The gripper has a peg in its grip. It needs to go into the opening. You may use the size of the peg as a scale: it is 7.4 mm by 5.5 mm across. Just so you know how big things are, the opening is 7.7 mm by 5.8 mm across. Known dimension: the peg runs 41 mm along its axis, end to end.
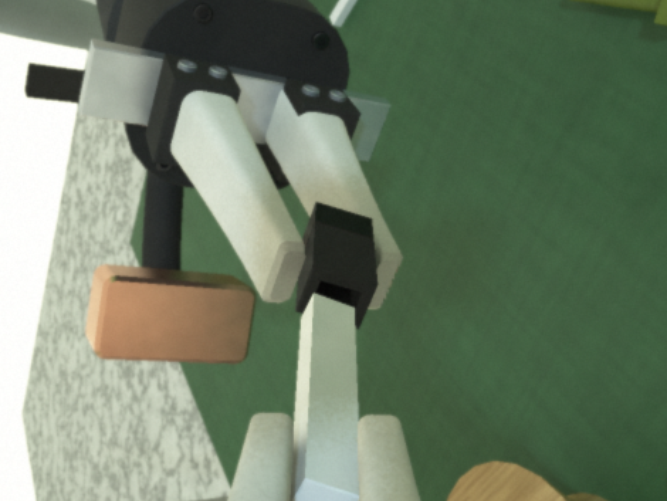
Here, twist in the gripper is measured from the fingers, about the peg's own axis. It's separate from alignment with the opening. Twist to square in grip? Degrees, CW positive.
-22.3°
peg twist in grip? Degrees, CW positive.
+22.3°
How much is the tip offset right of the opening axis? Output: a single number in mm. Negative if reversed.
-1.4
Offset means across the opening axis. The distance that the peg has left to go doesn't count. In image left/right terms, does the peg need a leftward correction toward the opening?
No
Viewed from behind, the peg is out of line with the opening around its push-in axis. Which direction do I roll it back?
Counterclockwise
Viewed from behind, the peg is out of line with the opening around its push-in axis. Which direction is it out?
Clockwise
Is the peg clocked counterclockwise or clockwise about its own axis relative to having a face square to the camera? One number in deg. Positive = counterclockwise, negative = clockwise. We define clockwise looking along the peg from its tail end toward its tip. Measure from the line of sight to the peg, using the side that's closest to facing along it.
-22.3
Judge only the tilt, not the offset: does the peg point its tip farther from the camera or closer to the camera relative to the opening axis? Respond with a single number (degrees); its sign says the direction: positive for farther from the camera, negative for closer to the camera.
0.0
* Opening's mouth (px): (336, 299)
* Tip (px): (327, 312)
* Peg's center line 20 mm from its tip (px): (326, 390)
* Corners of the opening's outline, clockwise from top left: (320, 280), (362, 292), (351, 318), (310, 306)
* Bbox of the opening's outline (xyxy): [310, 280, 362, 318]
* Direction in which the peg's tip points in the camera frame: [0.02, -0.45, 0.89]
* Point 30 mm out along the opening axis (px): (336, 418)
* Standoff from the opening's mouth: 5.0 mm
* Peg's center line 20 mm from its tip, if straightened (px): (326, 390)
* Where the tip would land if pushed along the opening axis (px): (328, 295)
